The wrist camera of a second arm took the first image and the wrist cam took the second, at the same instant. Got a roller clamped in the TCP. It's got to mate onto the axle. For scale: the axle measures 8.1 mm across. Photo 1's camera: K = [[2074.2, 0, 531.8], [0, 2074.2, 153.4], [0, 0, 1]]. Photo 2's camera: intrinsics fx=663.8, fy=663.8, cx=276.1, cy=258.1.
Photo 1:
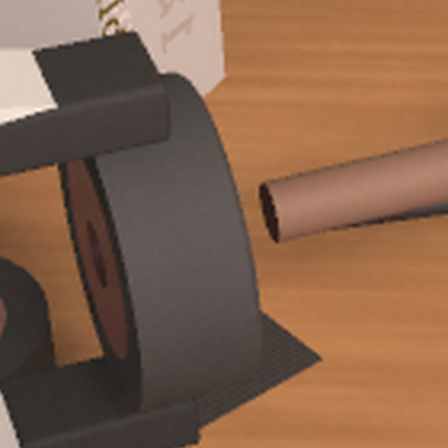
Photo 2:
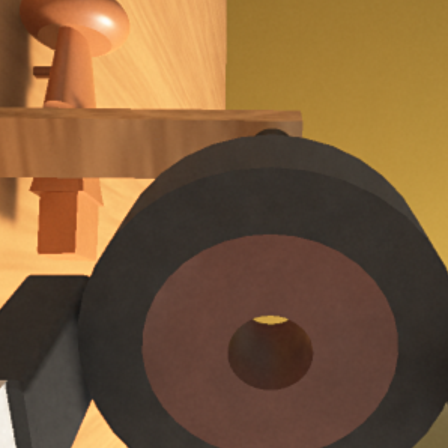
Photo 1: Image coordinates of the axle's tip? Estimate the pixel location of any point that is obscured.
(269, 212)
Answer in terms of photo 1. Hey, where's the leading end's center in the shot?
(213, 225)
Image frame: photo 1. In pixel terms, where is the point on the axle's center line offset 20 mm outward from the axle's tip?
(116, 249)
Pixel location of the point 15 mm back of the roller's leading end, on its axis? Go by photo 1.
(97, 253)
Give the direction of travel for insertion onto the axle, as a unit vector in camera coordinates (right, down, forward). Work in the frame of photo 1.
[0.91, -0.22, 0.34]
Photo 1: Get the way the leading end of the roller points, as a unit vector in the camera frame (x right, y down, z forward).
[0.91, -0.22, 0.34]
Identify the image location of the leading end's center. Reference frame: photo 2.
(270, 292)
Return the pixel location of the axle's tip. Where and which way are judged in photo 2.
(271, 268)
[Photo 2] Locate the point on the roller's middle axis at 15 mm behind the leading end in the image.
(270, 353)
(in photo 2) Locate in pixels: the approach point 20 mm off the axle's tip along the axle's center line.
(270, 341)
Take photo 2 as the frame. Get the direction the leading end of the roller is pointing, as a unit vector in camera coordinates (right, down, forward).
[0.00, -0.39, 0.92]
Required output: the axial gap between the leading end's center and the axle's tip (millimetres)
7.4 mm
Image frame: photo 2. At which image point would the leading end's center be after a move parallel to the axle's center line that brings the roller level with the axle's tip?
(271, 268)
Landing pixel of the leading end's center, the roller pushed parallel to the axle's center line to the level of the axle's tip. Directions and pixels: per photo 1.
(269, 212)
